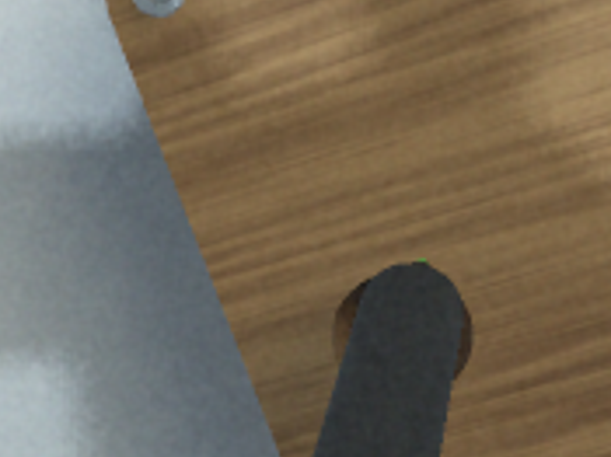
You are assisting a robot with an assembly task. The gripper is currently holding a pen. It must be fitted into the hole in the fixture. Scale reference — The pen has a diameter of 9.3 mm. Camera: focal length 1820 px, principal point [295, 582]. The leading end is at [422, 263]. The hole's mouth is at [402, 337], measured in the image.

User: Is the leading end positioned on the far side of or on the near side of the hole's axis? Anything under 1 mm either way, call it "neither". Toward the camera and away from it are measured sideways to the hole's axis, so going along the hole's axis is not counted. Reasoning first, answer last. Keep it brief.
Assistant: Leading end at [422, 263], hole at [402, 337]
Gap along the axis ≈ 6.4 mm
Pushed straight in, it lands at [422, 240]
Its miss has a component of 96.9 px to the near side
Scale that way ≈ 9.44 px/mm
Offset = 96.9 / 9.44 = 10.3 mm
Answer: near side
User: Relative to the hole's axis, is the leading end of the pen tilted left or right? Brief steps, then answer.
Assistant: Leading end at [422, 263]
30 mm back along its center line: [393, 389]
If it were straight, that would be at [425, 395]
The difference has a component of 32.4 px left
At about 12.35 px/mm, that's 32.4 / 12.35 = 2.6 mm
Its rear end leans asin(2.6 / 30) = 5° that way, so its leading end points right
Answer: right
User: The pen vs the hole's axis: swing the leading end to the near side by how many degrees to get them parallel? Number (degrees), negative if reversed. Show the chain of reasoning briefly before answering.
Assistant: Leading end at [422, 263]
30 mm back along its center line: [393, 389]
If it were straight, that would be at [425, 395]
The difference has a component of 6.3 px to the near side
At about 11.26 px/mm, that's 6.3 / 11.26 = 0.6 mm
Its rear end leans asin(0.6 / 30) = 1° that way, so its leading end points to the far side
Answer: 1
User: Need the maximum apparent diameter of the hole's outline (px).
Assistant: 142 px
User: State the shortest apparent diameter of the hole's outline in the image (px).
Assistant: 130 px
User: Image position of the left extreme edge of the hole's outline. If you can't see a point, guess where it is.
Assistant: [331, 338]
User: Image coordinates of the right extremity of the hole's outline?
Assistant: [473, 336]
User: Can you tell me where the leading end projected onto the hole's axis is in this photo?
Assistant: [402, 363]
